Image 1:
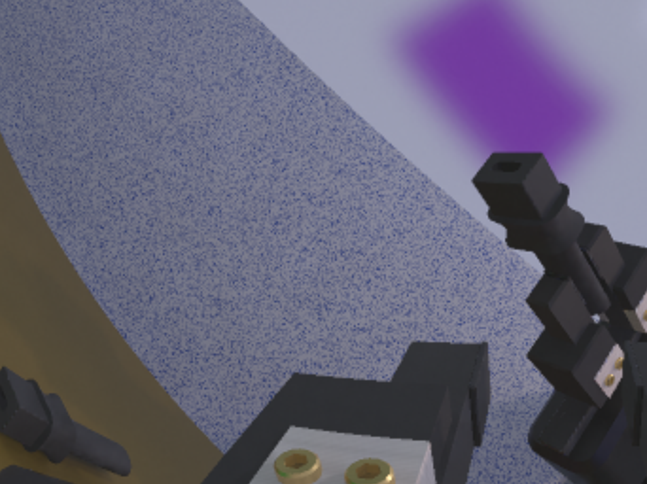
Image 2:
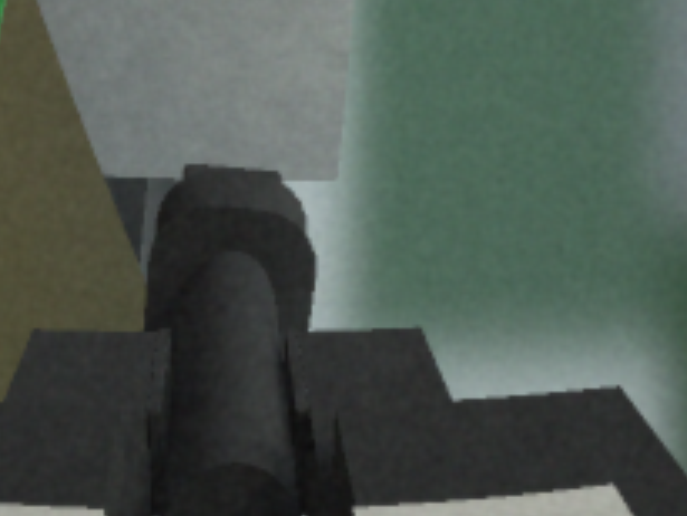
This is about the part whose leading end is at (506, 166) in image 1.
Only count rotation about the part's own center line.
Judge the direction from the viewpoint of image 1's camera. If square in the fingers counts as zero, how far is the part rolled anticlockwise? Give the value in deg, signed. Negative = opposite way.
6
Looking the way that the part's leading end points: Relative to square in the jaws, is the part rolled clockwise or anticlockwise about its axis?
clockwise
